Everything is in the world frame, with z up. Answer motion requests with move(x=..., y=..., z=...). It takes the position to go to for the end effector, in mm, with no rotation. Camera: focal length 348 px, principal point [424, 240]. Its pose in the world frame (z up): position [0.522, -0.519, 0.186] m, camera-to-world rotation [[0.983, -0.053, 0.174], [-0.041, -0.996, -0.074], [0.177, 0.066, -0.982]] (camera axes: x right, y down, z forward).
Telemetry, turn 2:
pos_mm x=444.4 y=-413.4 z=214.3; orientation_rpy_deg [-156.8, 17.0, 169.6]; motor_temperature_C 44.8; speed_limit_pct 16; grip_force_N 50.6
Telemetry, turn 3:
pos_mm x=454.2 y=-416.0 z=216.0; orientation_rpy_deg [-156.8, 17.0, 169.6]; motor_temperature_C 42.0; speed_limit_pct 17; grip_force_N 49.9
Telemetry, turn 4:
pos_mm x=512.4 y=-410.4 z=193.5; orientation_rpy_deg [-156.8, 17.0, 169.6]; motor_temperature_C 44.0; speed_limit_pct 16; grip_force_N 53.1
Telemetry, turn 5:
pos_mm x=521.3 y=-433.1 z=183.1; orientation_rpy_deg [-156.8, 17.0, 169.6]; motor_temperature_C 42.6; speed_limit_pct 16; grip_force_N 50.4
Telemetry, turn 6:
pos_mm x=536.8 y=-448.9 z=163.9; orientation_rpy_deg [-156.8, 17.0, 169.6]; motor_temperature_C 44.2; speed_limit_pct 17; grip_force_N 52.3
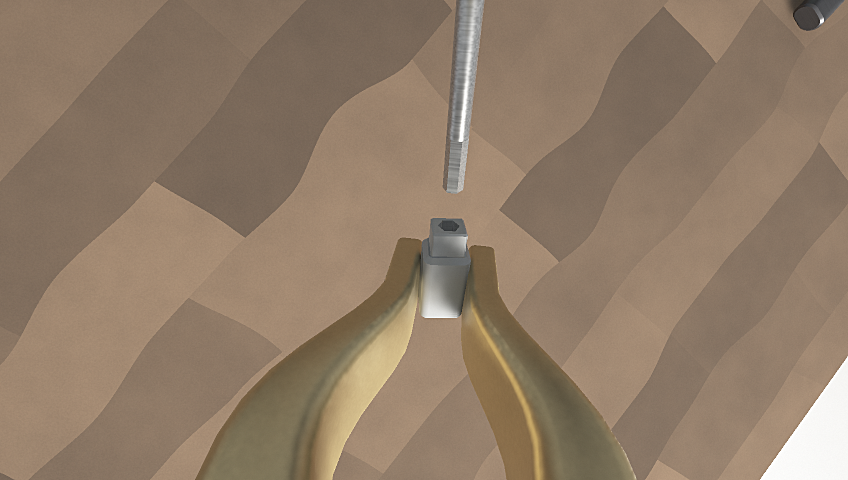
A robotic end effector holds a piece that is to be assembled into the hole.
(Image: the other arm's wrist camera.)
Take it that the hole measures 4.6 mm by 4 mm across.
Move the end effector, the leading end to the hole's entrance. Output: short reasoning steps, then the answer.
Now at x=536.8 y=-448.9 z=163.9
Move by x=0.8 y=-6.9 z=-7.0
x: 536.8 + 0.8 = 537.6
y: -448.9 - 6.9 = -455.8
z: 163.9 - 7.0 = 156.9
Answer: move(x=537.6, y=-455.8, z=156.9)

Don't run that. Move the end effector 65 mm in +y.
move(x=536.8, y=-383.9, z=163.9)

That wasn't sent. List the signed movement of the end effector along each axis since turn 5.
x=15.5 y=-15.8 z=-19.2
